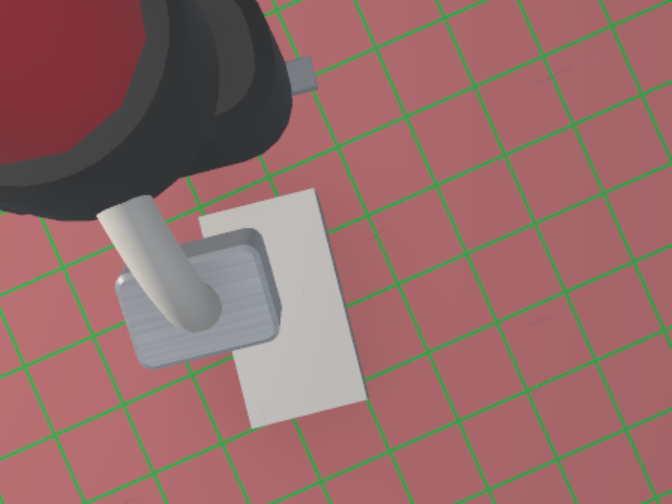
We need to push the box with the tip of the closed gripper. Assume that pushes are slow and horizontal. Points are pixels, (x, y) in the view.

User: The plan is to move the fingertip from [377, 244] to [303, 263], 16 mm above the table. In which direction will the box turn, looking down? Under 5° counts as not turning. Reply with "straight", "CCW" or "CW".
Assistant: CCW

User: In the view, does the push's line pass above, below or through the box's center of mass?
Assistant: Above it

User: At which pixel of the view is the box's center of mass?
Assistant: [285, 308]

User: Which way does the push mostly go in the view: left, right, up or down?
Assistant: left
